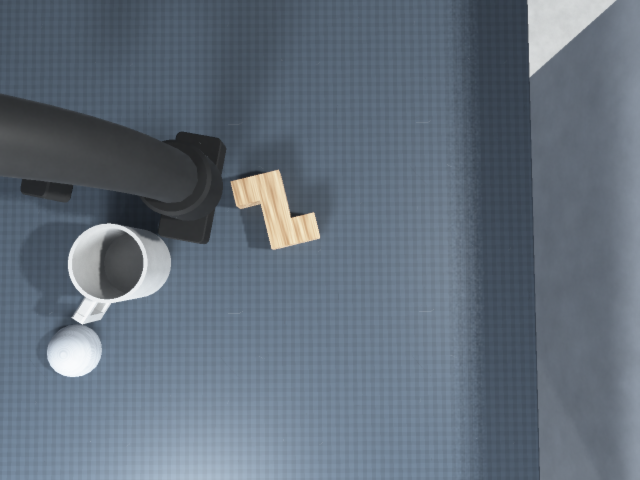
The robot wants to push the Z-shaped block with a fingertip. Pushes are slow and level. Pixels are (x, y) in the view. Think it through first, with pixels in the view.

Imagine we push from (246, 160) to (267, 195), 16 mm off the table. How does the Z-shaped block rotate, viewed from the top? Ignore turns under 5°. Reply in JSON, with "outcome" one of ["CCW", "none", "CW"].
Center of mass: (276, 210)
The line of the push goes through the center of mass.
That leaves almost no lever to turn it.
Answer: {"outcome": "none"}
